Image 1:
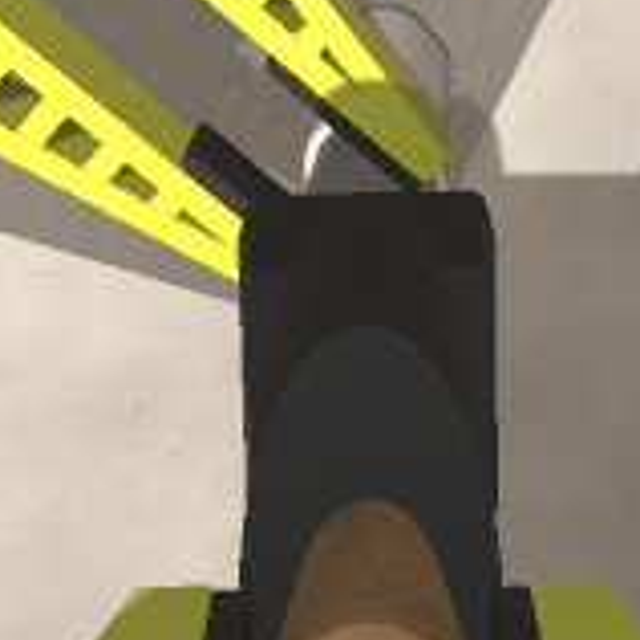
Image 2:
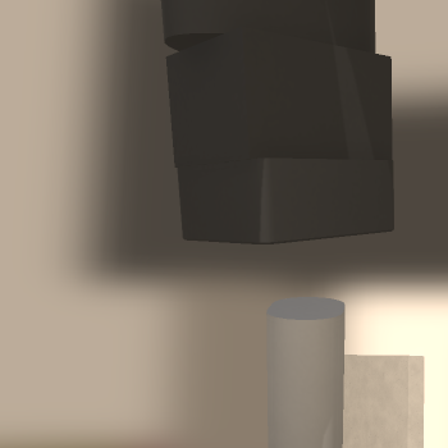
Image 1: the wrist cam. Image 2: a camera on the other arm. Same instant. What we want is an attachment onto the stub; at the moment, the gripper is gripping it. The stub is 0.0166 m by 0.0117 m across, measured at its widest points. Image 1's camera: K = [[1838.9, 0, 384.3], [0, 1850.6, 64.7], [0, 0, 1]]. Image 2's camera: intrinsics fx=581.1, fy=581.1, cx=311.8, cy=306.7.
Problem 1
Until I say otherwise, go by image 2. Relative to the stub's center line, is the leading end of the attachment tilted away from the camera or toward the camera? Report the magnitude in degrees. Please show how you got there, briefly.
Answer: If it were straight, the attachment would be seen about 85° from end-on
It's seen about 86° from end-on
Its rear end leans 86 - 85 = 1° away from the camera, so its leading end points toward the camera
Answer: 1 degree toward

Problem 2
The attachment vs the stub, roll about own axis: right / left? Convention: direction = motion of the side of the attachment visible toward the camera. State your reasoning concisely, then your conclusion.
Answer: Across its leading end, its midline runs from (218, 242) to (348, 229)
Matched to the stub, that would run from (275, 242) to (300, 230)
So it's rolled about 41° left
Answer: Left

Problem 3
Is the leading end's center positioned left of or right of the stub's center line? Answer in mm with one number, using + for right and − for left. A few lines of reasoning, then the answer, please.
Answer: Leading end at (289, 235), stub at (306, 307)
Gap along the axis ≈ 11.2 mm
Pushed straight on, it lands at (290, 307)
Its miss has a component of 16.8 px left
Scale that way ≈ 6.42 px/mm
Offset = 16.8 / 6.42 = 2.6 mm
Answer: -2.6
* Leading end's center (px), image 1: (369, 335)
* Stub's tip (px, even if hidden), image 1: (355, 315)
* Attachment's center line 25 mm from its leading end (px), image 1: (369, 443)
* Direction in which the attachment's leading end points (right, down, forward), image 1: [-0.01, -0.17, 0.98]
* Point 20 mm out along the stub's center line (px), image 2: (307, 175)
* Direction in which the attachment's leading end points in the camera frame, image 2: [0.04, 0.98, 0.19]
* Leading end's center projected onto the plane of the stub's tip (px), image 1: (374, 296)

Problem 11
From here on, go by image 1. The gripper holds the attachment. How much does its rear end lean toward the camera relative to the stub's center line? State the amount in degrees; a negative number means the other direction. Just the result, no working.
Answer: 1
